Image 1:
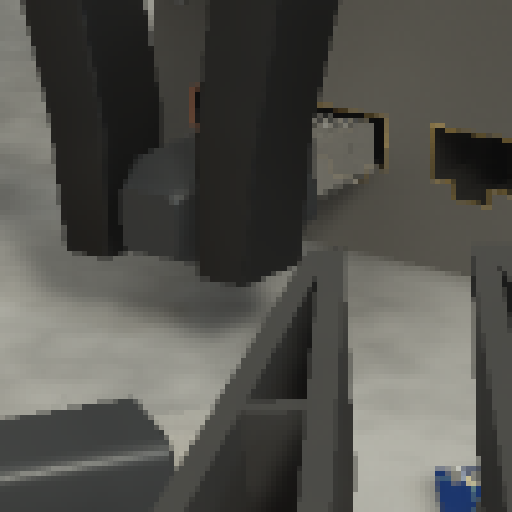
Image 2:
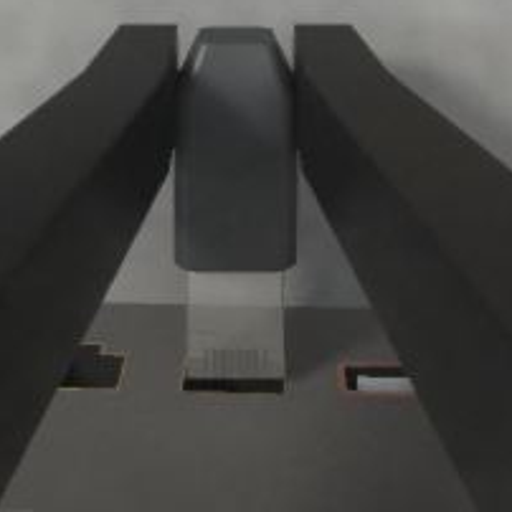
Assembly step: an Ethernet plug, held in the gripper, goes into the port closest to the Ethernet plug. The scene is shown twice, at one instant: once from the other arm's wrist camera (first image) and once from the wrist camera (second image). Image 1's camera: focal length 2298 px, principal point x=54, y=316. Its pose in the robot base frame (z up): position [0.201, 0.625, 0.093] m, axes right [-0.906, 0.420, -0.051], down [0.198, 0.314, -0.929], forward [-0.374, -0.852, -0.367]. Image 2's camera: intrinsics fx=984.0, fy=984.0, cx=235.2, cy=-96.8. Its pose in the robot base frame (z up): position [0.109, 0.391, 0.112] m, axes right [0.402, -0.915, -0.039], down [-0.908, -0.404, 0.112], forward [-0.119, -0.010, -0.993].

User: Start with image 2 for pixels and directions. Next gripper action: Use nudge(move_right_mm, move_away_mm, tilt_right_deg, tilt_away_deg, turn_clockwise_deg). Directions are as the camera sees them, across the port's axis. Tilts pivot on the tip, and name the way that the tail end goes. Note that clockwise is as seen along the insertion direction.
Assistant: nudge(-0.1, -0.2, 0, 0, 2)
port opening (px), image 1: x=346, y=135
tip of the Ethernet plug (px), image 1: x=339, y=139
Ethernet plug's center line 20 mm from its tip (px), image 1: x=251, y=178
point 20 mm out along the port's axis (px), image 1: x=258, y=174
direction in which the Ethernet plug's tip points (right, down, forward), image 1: [0.66, -0.31, 0.68]
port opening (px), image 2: x=234, y=375
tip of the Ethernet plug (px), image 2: x=235, y=363
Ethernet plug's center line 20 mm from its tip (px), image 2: x=235, y=207
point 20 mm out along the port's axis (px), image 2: x=234, y=218
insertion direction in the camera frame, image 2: [0.00, 0.99, 0.11]
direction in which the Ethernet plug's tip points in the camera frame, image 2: [0.00, 0.99, 0.11]
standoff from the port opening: 1.3 mm
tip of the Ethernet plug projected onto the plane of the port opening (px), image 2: x=235, y=374
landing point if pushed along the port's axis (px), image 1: x=345, y=137
